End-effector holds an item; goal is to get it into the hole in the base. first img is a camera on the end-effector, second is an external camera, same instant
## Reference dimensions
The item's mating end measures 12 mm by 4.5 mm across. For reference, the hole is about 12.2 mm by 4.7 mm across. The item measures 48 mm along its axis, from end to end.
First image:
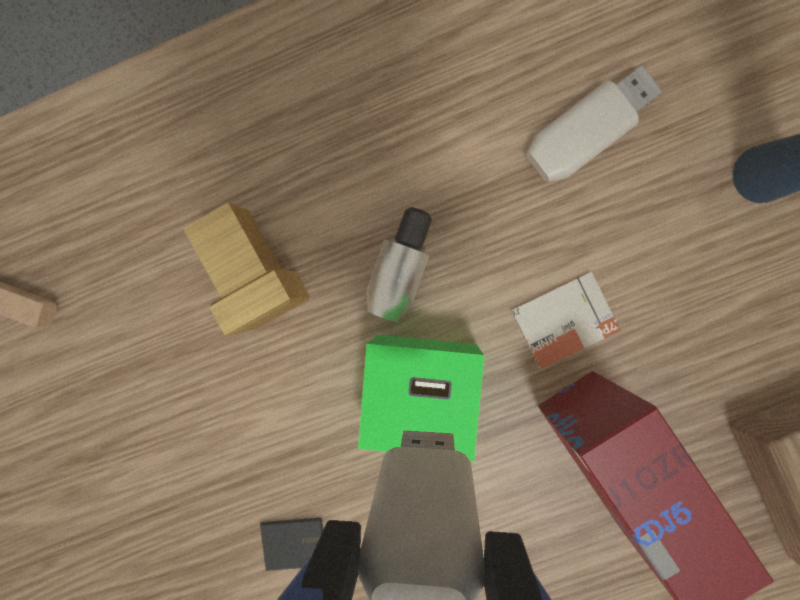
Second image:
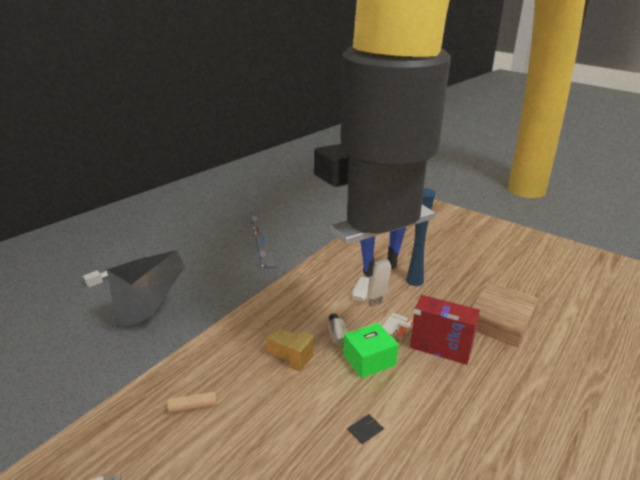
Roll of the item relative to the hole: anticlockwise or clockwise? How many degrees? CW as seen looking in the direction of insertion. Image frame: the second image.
3 deg anticlockwise
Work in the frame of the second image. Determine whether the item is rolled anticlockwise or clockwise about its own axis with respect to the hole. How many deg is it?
3 deg anticlockwise
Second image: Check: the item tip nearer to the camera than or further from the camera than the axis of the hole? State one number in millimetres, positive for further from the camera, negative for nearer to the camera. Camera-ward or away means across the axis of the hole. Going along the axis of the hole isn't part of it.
-3
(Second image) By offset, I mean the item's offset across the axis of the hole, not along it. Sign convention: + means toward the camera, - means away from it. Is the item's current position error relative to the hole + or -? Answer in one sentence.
The error is +.
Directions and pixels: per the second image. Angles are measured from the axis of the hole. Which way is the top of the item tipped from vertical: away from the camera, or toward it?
toward
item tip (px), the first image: x=428, y=440
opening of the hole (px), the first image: x=430, y=388
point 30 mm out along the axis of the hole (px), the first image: x=429, y=415
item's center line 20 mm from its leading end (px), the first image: x=425, y=487
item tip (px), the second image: x=375, y=303
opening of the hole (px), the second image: x=370, y=335
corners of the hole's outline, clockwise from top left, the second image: x=363, y=335, x=375, y=331, x=377, y=334, x=366, y=338
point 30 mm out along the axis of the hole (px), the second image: x=372, y=310
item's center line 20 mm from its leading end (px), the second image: x=377, y=287
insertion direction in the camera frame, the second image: [0.00, 0.86, 0.52]
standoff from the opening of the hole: 39 mm
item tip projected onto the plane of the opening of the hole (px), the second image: x=372, y=337
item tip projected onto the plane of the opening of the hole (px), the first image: x=429, y=398
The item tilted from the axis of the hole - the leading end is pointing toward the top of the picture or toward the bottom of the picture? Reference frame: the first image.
up
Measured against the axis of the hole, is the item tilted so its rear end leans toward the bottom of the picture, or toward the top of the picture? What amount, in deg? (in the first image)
7 deg down
